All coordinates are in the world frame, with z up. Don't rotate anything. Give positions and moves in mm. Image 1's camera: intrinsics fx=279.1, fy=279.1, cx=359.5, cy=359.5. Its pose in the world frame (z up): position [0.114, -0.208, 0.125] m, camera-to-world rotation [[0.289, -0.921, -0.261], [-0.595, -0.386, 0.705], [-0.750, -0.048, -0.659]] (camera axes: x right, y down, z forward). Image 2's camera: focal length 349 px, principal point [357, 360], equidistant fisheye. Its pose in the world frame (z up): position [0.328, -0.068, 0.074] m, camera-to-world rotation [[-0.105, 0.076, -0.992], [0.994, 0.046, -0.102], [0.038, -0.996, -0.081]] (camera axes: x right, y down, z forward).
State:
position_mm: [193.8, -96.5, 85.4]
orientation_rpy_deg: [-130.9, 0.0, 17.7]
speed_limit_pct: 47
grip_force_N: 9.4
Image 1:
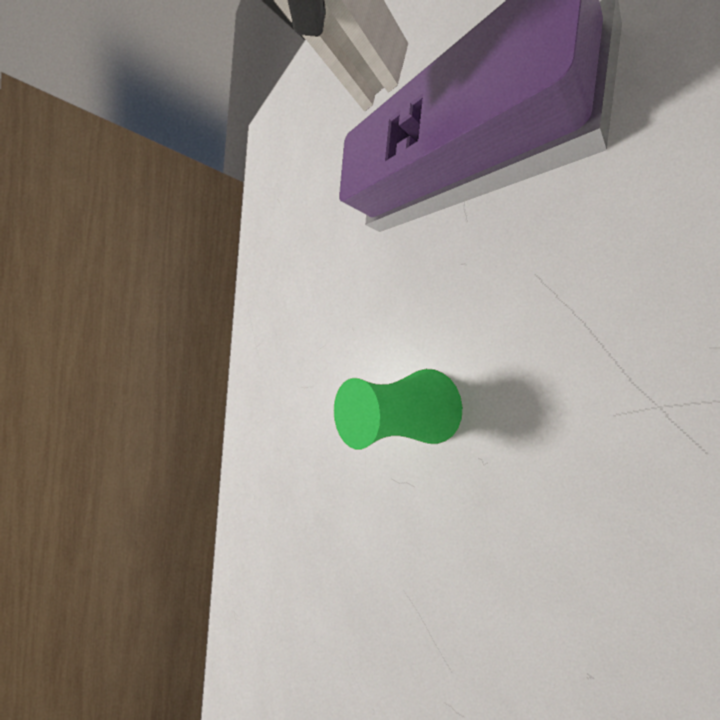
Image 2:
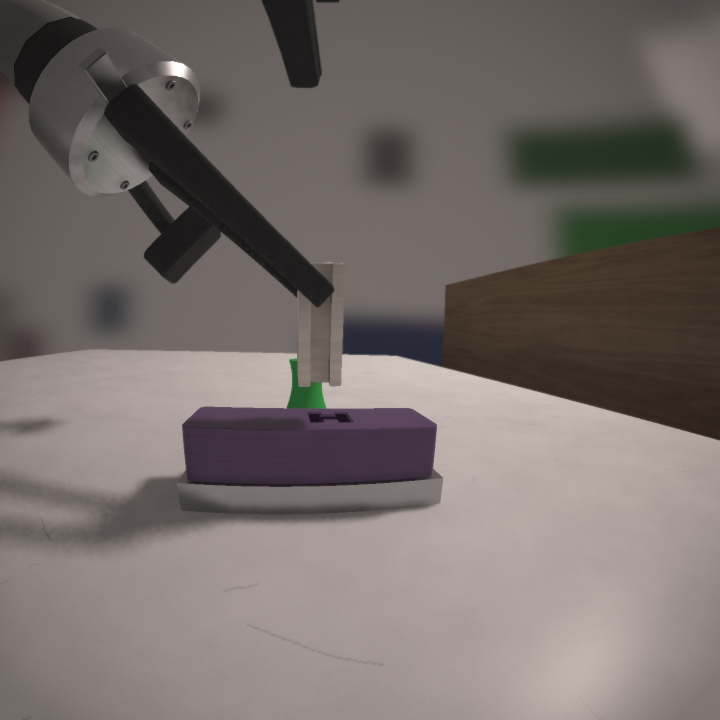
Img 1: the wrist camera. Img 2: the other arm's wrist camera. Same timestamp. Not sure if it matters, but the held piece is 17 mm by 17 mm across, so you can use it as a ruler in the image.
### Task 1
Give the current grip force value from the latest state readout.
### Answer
9.4 N
